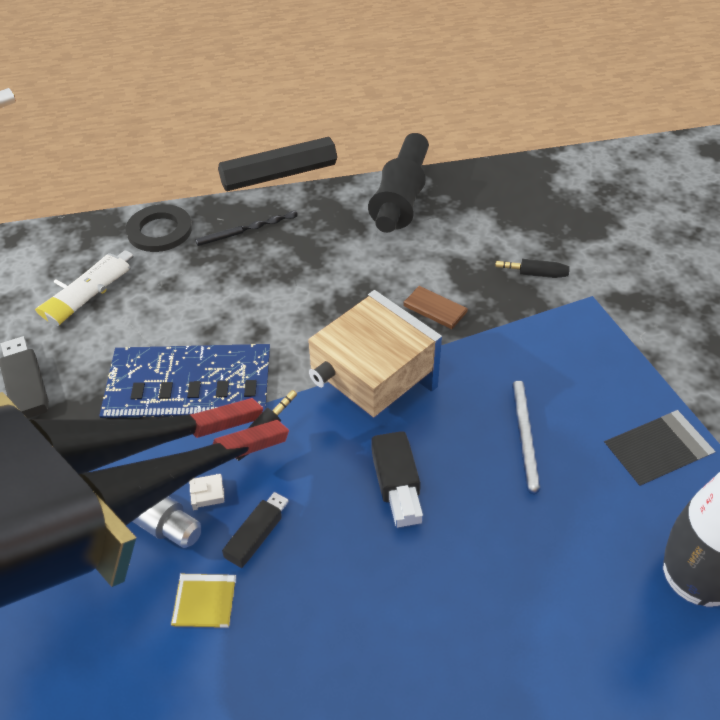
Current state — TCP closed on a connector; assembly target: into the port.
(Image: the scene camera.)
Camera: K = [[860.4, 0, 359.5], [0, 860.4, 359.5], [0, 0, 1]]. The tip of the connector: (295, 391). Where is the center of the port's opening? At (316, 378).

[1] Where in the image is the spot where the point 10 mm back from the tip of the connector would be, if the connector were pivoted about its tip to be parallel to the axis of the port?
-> (278, 404)
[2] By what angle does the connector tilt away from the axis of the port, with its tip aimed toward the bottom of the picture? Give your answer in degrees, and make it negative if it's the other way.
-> -10.1
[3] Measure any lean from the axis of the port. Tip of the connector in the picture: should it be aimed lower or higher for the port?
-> lower
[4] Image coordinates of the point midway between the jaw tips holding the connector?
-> (268, 419)
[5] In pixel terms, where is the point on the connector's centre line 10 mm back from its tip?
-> (280, 407)
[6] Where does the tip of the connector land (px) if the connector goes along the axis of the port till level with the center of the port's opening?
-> (314, 377)
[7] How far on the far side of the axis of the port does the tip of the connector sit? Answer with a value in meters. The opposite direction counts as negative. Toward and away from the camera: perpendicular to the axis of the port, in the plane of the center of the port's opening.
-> 0.001
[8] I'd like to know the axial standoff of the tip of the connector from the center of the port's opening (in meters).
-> 0.012
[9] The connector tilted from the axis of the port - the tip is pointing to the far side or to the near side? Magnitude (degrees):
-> 14.5° to the near side
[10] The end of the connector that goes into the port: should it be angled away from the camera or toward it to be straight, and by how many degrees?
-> Away from the camera, 14.5°
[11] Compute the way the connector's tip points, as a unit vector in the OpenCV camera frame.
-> [0.67, -0.71, 0.21]
